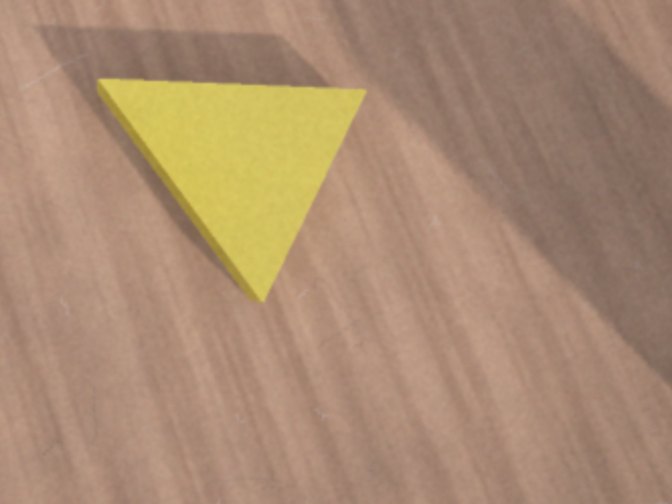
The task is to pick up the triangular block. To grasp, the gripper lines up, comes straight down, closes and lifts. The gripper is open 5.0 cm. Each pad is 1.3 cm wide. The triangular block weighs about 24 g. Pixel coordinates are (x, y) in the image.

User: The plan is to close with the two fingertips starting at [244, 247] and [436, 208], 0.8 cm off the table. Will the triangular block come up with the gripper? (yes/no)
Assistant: no
